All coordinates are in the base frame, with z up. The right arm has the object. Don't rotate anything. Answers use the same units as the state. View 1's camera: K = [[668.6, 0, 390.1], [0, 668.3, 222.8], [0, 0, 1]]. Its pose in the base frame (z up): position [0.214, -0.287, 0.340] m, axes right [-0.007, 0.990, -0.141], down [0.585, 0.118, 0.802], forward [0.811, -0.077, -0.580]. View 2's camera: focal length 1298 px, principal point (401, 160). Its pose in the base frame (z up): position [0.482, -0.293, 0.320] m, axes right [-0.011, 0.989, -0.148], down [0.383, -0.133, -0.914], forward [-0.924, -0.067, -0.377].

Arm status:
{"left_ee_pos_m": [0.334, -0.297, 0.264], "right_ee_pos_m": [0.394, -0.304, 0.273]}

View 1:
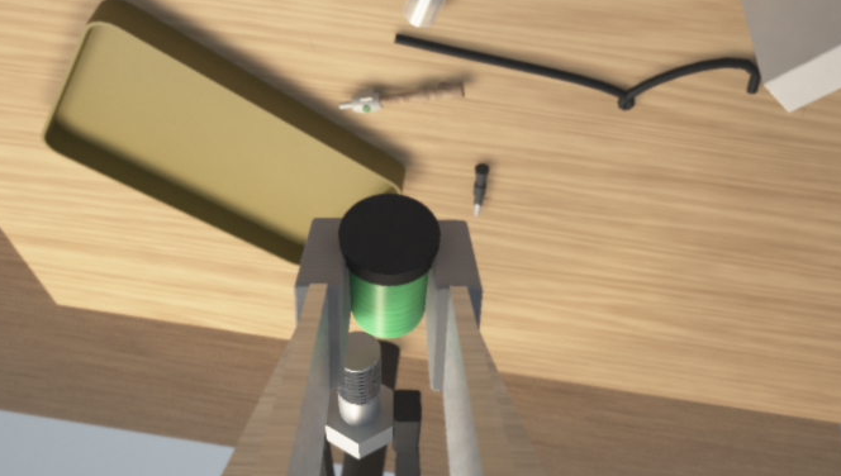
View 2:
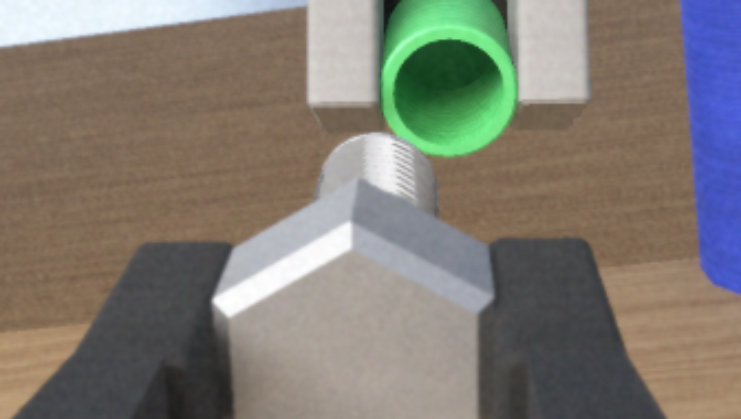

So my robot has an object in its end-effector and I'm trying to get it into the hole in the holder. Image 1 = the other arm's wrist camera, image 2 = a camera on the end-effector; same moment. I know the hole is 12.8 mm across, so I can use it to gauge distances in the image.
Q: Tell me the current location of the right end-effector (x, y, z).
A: [0.394, -0.304, 0.273]
